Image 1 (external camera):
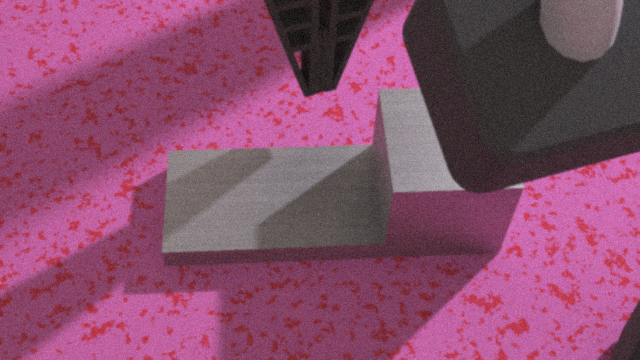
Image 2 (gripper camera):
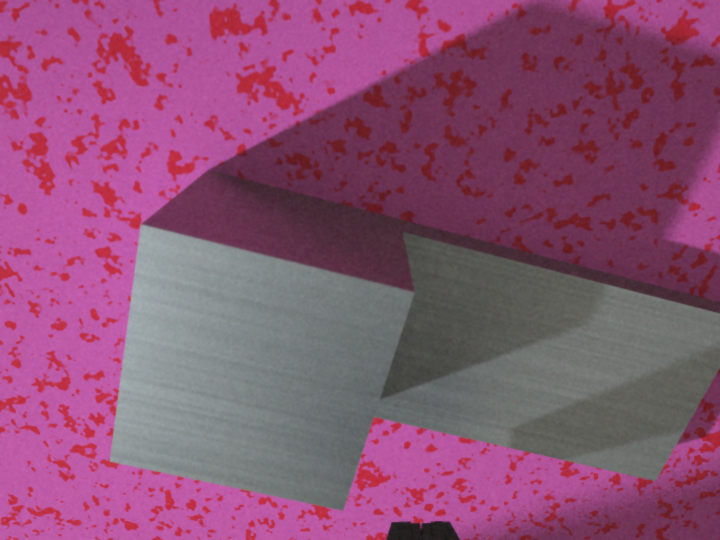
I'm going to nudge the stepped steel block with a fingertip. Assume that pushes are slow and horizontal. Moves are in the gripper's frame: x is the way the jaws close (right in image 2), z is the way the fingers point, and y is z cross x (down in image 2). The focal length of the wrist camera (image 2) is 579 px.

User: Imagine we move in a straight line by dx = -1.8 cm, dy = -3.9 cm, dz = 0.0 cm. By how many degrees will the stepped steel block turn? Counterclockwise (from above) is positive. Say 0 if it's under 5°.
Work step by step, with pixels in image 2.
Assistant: The push goes from (420, 537) to (330, 380).
In image 2, it goes mostly up.
The center of mass is at (358, 336). Projected to the push's height, it's at (357, 363).
The push's line passes left of the center of mass.
Pushing up, left of the center of mass, turns it clockwise.
Answer: -18
